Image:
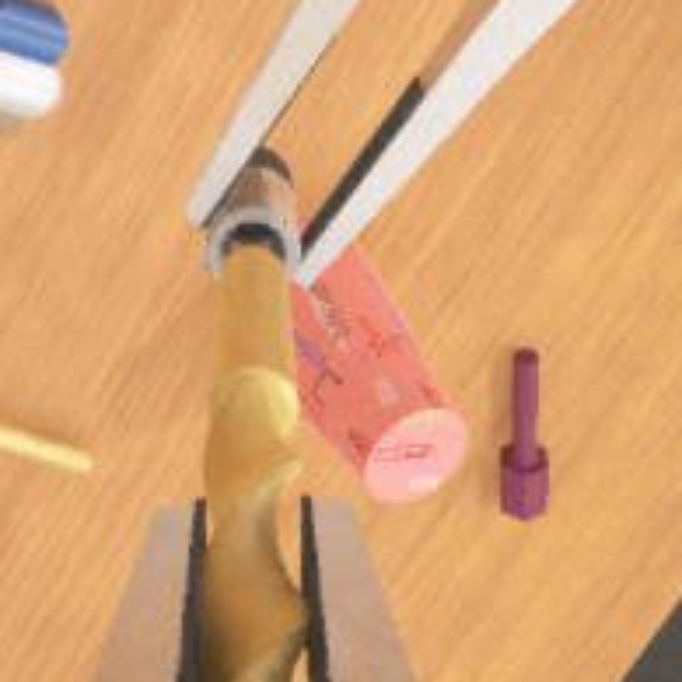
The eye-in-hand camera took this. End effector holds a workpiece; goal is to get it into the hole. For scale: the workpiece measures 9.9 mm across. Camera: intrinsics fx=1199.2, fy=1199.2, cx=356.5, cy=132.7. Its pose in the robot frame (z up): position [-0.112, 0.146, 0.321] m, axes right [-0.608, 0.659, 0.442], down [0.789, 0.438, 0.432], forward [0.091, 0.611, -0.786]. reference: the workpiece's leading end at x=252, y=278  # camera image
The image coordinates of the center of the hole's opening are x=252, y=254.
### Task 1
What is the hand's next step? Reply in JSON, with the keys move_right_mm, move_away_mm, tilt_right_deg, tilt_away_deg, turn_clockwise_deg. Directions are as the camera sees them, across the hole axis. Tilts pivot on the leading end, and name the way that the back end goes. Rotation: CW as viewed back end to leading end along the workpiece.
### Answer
{"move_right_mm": 0.0, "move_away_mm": -0.1, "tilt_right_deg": 0, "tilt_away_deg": 0, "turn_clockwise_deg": 0}

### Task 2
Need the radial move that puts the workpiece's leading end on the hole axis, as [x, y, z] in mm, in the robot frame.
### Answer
[-0.1, -0.1, 0.0]

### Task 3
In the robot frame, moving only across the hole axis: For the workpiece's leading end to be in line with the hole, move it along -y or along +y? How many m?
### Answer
0.000 m

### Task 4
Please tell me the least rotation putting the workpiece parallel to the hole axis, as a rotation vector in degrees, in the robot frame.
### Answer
[0, 0, 0]
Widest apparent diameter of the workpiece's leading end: 56 px
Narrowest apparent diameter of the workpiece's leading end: 52 px
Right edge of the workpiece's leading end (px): x=280, y=277
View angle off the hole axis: 19°
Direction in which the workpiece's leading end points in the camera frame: [-0.08, -0.22, 0.97]
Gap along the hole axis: 0.010 m
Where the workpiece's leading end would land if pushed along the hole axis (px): x=252, y=254
